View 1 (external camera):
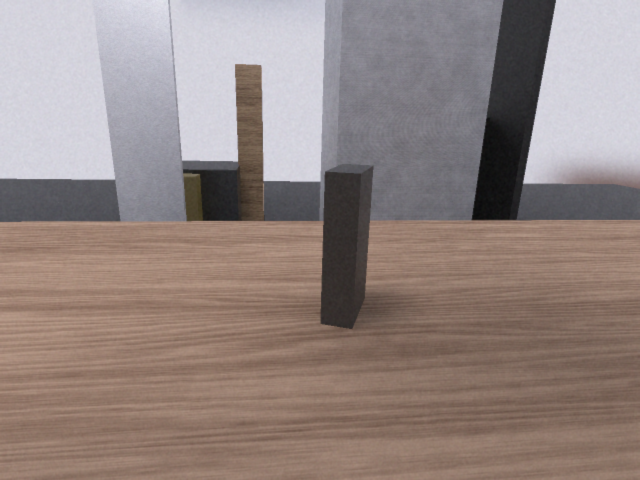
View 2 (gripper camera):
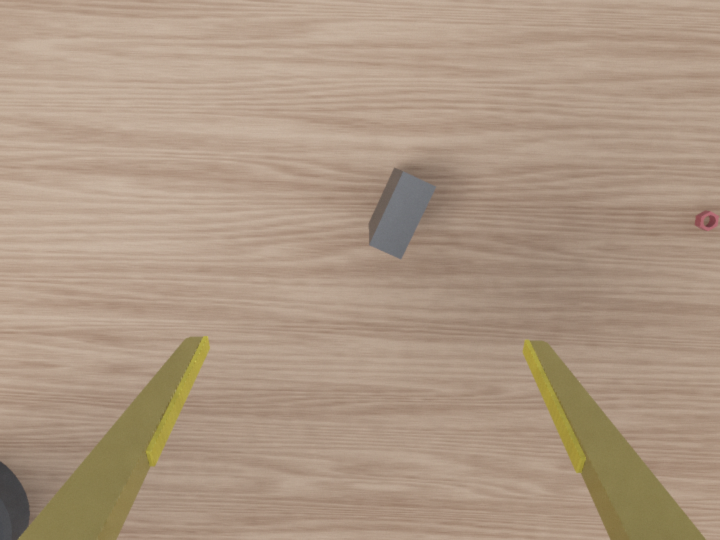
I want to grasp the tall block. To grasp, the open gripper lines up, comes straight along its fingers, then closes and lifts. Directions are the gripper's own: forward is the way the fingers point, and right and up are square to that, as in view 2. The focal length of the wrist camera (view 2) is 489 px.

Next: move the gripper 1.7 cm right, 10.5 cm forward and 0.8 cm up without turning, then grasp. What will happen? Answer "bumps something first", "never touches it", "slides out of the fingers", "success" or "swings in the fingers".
success

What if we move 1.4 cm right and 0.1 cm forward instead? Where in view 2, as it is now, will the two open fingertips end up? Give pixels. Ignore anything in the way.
[257, 340] and [570, 344]

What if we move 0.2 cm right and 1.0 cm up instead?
[210, 312] and [534, 316]

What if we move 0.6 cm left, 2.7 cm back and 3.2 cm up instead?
[122, 295] and [553, 300]

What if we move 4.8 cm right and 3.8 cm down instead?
[368, 435] and [650, 439]

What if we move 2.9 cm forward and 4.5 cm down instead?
[246, 391] and [484, 394]

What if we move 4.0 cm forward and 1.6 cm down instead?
[245, 311] and [487, 314]

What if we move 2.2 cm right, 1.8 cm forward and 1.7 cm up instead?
[286, 262] and [586, 265]

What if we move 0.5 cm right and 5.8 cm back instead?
[150, 521] and [634, 529]
